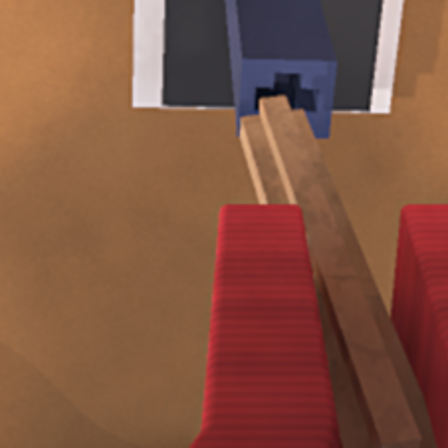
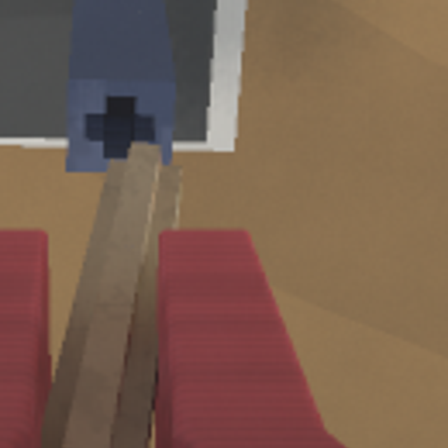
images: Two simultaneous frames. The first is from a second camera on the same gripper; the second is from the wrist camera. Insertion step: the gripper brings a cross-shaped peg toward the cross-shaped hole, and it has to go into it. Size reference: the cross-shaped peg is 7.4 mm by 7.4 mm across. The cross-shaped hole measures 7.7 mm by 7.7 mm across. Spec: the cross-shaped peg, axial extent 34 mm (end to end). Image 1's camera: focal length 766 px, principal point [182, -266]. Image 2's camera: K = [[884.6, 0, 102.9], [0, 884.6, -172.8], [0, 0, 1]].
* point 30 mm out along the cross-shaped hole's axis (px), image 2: [127, 364]
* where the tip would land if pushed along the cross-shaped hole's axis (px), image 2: [143, 141]
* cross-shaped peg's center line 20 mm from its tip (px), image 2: [117, 326]
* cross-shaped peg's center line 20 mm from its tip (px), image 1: [330, 289]
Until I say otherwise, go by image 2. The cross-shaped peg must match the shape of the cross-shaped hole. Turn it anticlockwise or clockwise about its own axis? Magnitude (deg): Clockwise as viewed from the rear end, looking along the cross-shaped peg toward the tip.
1.8 deg clockwise
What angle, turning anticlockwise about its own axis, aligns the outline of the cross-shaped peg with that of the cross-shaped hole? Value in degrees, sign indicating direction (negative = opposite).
-1.8
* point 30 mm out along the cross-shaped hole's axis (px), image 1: [332, 358]
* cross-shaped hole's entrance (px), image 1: [286, 99]
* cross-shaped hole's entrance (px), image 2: [120, 127]
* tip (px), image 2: [146, 173]
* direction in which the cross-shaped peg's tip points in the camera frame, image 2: [0.16, -0.25, 0.96]
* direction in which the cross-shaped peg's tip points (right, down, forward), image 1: [-0.16, -0.29, 0.94]
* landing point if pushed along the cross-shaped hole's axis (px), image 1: [265, 87]
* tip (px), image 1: [270, 121]
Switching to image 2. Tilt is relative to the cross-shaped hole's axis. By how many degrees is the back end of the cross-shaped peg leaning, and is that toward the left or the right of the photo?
9.3°, toward the left.
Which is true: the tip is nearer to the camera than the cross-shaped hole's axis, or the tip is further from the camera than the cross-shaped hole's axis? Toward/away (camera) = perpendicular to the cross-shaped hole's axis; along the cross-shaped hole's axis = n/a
further
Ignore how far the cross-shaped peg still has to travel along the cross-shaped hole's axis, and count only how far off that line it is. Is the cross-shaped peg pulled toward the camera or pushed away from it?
pushed
